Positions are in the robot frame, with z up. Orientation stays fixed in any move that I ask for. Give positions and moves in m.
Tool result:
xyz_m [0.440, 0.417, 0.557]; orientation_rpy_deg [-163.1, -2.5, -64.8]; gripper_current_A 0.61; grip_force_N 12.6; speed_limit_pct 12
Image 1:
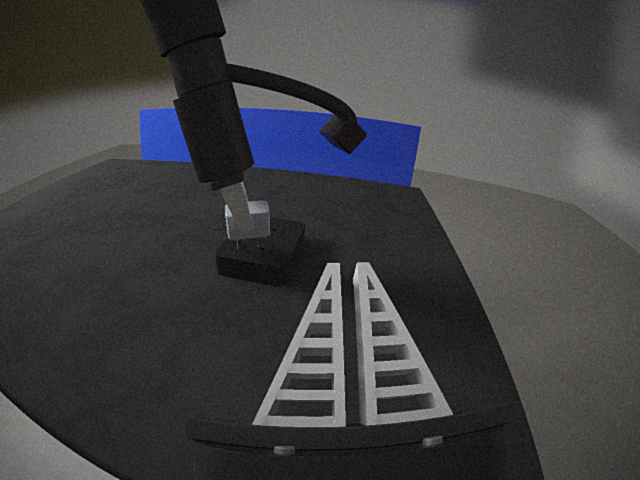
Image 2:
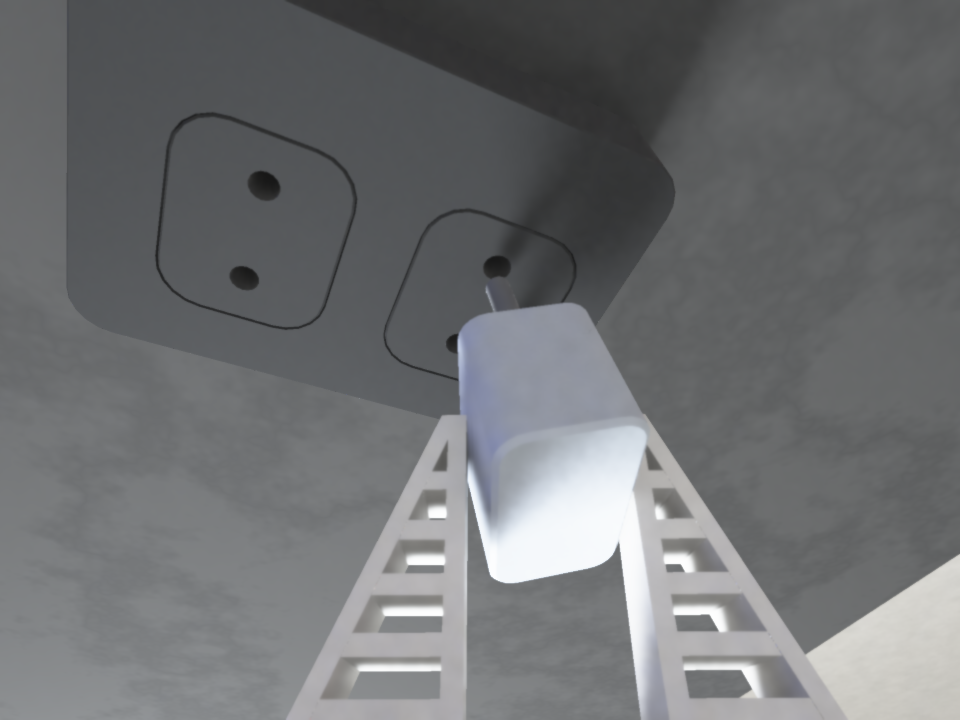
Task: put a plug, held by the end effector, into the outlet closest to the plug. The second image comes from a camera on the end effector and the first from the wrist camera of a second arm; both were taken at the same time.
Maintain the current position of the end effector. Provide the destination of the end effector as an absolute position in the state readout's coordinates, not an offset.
[0.440, 0.417, 0.557]
